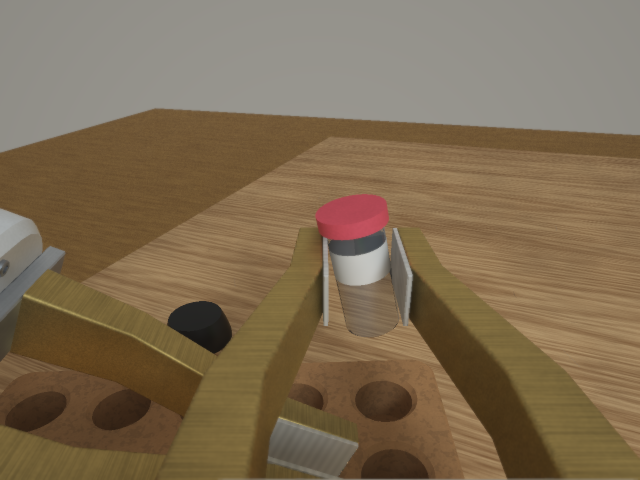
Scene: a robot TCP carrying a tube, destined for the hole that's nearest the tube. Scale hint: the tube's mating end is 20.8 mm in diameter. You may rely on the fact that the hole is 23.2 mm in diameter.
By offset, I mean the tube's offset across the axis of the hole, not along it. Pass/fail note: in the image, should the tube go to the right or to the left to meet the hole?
To the right
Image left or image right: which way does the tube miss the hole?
Image left
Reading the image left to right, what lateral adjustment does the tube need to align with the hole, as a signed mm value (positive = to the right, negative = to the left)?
+4.3 mm
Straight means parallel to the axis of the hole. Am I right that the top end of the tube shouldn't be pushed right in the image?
No
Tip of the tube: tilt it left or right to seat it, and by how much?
Left by 9°
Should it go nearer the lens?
Yes
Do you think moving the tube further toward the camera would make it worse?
No
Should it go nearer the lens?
Yes
